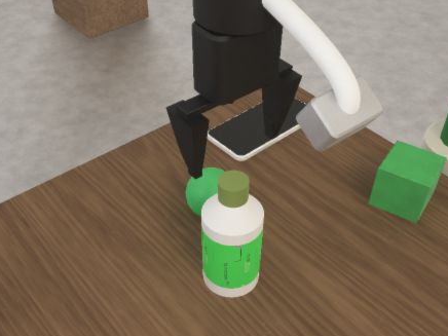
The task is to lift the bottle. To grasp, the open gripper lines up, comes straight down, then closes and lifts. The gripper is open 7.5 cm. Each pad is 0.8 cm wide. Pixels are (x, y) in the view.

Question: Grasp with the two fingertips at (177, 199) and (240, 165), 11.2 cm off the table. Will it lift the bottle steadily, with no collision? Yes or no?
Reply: No
